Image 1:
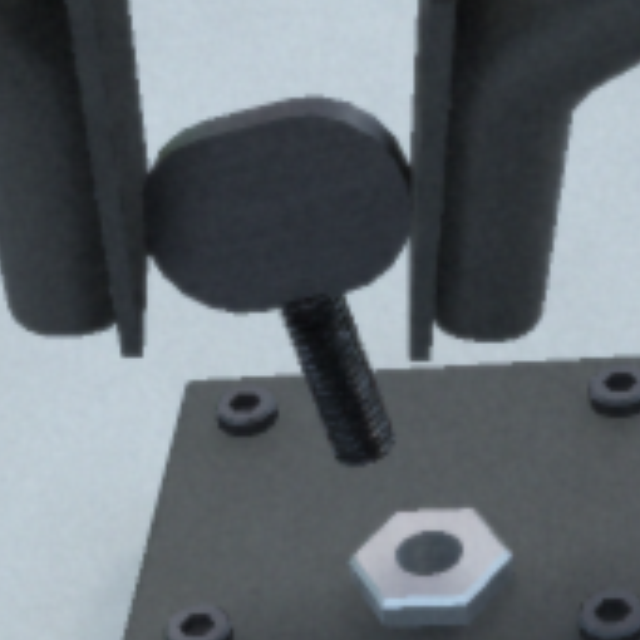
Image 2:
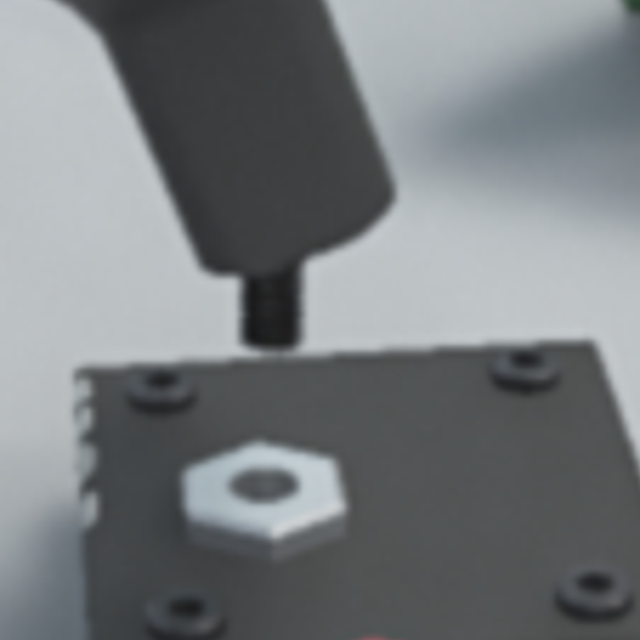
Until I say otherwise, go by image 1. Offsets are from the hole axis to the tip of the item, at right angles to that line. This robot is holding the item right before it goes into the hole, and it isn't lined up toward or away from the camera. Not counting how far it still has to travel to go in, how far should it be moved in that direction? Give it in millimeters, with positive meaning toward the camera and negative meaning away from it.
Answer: +1 mm

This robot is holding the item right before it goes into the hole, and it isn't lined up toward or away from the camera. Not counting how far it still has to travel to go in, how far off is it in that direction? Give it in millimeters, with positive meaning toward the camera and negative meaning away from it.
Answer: -1 mm

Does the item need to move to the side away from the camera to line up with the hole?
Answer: No

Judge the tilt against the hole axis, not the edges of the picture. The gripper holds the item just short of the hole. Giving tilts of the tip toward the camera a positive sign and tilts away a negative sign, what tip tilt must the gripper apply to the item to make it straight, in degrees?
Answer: -4°

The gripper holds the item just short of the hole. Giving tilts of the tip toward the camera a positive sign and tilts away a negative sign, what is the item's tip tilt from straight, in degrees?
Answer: +4°

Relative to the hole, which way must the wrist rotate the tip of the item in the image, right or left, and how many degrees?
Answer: Left, 9 degrees

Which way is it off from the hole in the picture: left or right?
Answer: Left
